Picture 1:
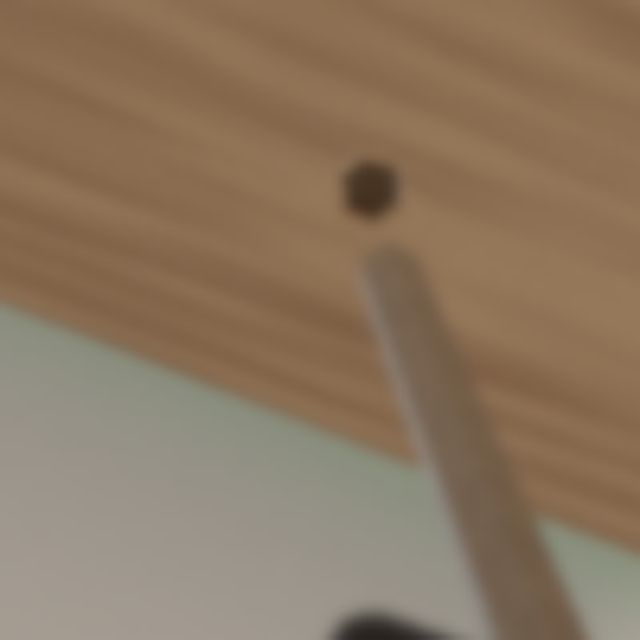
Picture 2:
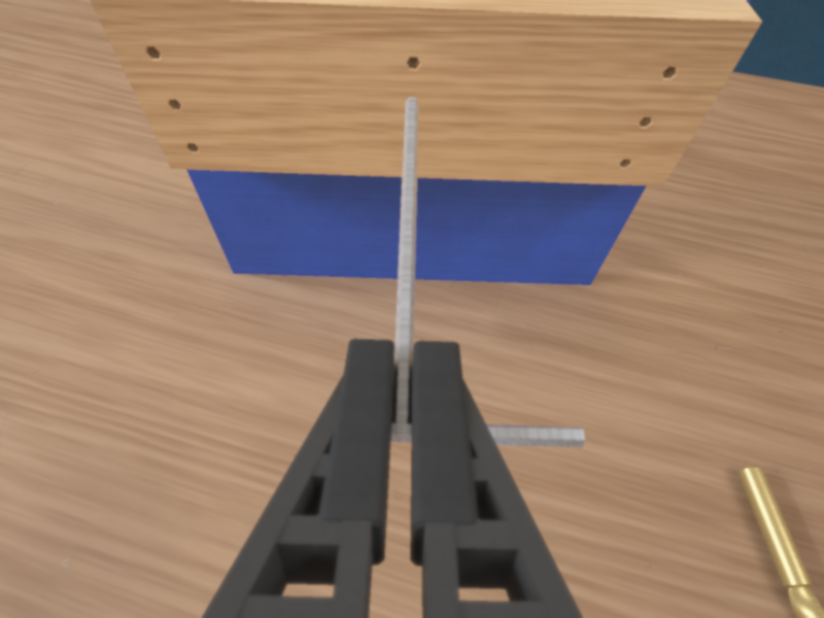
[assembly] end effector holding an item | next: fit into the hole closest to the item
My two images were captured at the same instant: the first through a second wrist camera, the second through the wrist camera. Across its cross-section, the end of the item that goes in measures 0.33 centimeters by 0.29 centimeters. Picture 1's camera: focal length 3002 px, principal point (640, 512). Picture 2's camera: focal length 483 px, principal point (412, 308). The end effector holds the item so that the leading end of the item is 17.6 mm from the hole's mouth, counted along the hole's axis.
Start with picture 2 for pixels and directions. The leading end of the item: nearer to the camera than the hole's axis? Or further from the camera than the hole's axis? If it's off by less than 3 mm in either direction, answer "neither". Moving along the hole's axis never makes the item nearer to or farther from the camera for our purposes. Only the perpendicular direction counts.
neither
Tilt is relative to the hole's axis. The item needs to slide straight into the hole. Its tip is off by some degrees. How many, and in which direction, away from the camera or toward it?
3 degrees, toward the camera.
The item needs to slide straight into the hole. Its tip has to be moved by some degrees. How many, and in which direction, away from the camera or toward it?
3 degrees, away from the camera.
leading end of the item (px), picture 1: (389, 272)
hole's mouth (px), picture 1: (370, 188)
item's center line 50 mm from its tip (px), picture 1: (510, 576)
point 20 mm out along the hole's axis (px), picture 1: (393, 282)
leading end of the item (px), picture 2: (412, 101)
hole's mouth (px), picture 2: (413, 63)
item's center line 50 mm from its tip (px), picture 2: (406, 265)
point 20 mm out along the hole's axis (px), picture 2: (412, 107)
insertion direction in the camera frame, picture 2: [0.02, -0.83, 0.56]
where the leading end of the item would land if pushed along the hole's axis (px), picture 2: (413, 63)
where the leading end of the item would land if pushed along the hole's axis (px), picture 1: (370, 190)
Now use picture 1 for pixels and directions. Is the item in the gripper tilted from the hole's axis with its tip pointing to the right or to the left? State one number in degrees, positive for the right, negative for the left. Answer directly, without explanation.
-1
